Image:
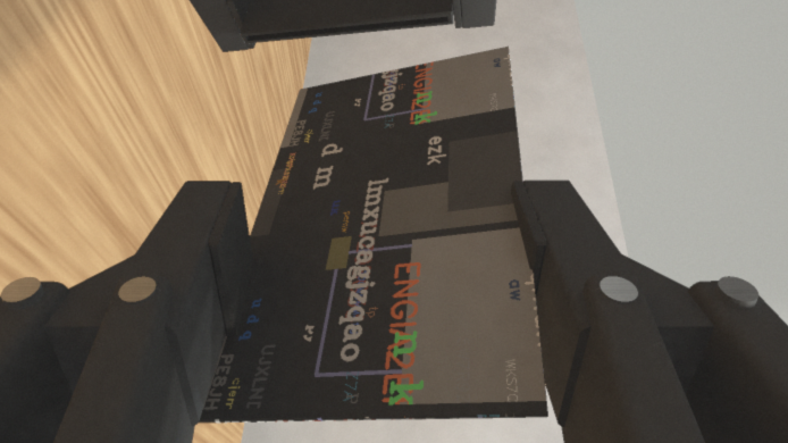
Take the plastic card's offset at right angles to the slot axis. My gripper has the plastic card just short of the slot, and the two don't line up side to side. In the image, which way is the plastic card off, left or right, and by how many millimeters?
Right, 15.3 mm

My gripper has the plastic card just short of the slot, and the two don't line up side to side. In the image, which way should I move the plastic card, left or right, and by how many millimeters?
Left, 15.3 mm

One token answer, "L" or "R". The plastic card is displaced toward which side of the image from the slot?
R

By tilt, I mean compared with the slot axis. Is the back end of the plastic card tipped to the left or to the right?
left

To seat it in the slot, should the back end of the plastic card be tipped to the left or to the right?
right

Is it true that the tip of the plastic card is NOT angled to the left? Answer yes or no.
yes

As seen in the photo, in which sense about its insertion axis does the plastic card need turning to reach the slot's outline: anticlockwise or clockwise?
clockwise

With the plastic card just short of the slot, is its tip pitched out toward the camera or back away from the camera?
Back away from the camera

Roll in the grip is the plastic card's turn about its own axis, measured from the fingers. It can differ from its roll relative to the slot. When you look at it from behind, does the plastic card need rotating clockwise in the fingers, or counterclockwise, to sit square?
clockwise
